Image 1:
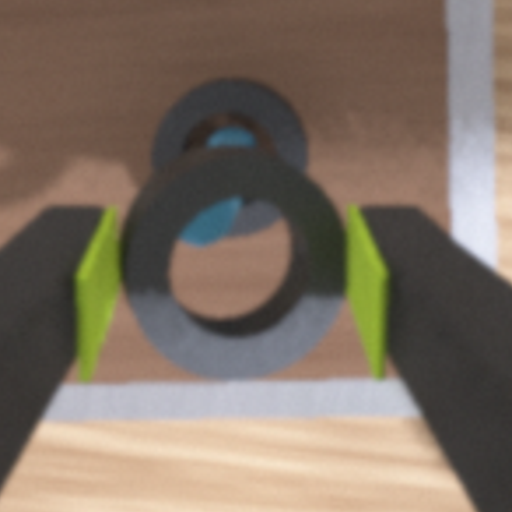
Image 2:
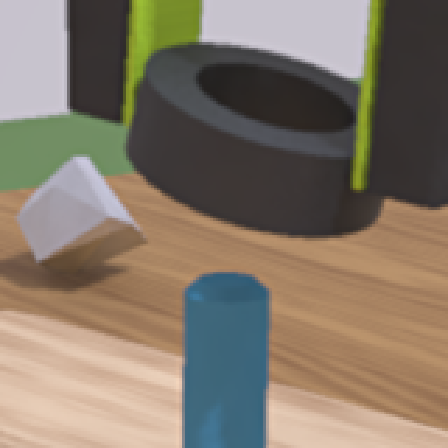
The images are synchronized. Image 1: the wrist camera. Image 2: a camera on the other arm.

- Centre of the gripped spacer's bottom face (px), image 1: (225, 251)
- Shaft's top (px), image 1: (199, 215)
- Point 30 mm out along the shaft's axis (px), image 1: (172, 263)
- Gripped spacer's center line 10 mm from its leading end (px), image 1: (240, 269)
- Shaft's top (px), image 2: (227, 279)
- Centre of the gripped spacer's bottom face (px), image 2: (253, 177)
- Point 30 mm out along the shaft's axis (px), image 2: (232, 26)
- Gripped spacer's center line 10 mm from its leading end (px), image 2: (275, 98)
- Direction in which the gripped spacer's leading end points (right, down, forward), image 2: [-0.26, 0.89, 0.37]
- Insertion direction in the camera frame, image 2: [-0.03, 0.98, 0.21]
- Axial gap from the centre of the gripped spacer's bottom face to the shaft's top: 1.33 cm
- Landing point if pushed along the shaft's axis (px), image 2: (250, 290)
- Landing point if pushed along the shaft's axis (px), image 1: (233, 230)

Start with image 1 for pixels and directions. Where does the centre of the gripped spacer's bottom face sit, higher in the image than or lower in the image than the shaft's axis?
Lower

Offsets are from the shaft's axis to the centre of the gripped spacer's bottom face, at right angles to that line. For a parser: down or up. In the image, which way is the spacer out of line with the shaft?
down

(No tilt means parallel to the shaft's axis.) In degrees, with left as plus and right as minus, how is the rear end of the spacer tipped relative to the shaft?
-17°

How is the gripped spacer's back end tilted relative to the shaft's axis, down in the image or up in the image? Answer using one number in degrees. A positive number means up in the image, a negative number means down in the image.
-1

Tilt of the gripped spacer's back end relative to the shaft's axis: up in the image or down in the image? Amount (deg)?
Down, 1°

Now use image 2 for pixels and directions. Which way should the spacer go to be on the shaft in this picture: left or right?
left
